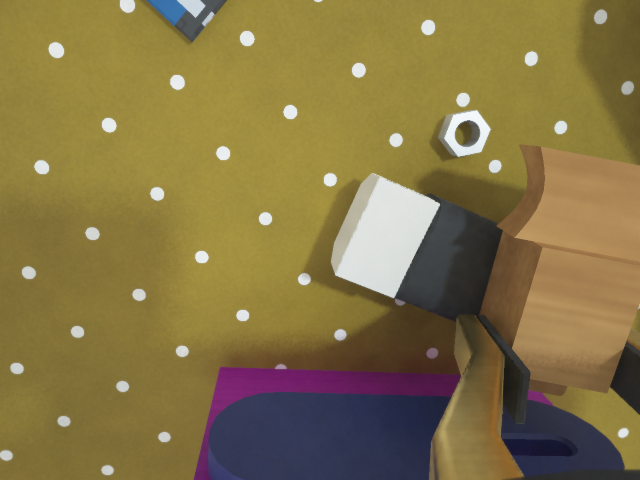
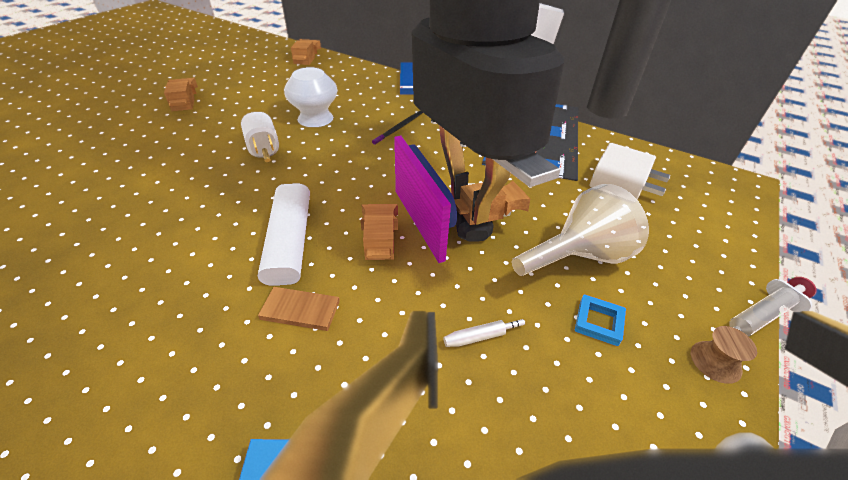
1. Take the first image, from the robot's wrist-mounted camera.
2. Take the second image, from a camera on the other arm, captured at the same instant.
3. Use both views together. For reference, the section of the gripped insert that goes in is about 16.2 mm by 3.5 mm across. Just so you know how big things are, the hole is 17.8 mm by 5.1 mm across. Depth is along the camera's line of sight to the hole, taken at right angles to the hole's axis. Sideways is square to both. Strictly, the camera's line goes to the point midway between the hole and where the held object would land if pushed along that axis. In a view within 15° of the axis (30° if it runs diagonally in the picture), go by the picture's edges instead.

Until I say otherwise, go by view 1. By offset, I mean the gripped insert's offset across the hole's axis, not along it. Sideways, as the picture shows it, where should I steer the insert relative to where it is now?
Further right
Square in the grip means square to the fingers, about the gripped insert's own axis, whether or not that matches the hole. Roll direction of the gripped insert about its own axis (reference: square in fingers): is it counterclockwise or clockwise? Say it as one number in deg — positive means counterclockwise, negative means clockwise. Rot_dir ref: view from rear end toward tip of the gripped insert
-2
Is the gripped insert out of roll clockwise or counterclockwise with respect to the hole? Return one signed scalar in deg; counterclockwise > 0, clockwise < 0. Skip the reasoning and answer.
-7
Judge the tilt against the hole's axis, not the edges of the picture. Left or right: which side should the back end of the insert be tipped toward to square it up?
Left
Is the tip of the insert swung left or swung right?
It's swung left.
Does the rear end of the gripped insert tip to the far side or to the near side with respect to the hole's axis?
far side
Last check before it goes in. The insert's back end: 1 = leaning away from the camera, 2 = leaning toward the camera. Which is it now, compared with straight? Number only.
1
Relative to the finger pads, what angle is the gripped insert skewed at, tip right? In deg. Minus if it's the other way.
-11
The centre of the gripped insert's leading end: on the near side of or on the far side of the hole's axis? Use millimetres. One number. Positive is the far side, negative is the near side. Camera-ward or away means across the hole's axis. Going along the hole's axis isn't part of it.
7.2
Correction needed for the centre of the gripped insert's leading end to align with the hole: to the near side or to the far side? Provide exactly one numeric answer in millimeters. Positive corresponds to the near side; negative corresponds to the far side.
7.2
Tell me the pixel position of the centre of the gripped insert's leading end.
[526, 386]
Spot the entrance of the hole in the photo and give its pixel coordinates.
[529, 444]
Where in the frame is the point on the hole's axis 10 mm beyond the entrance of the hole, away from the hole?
[539, 399]
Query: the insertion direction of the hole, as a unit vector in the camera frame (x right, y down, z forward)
[-0.08, 0.97, 0.24]
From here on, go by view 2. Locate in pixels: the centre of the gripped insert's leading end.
[456, 207]
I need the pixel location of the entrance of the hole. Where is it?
[444, 199]
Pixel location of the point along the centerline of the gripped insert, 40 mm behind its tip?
[509, 197]
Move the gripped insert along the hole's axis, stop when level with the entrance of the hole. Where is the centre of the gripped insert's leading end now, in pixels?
[445, 210]
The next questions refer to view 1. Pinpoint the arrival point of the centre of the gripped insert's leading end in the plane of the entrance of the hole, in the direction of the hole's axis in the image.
[518, 420]
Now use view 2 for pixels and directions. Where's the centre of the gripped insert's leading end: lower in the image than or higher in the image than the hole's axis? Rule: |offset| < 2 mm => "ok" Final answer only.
lower
